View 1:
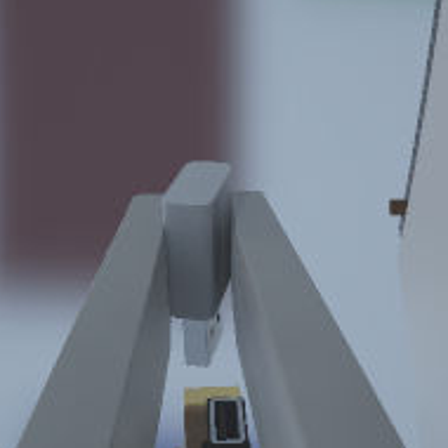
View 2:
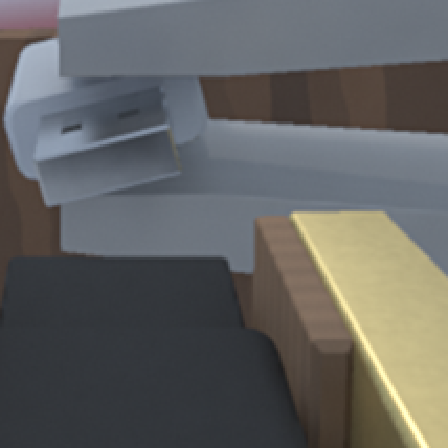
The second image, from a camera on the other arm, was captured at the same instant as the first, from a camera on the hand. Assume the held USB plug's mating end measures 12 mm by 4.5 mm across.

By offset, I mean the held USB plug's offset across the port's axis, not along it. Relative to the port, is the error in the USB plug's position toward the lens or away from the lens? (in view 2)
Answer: Toward the lens
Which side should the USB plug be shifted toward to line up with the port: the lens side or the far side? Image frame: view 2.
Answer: the far side
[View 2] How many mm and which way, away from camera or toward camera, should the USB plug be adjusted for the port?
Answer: 4 mm away from the camera.
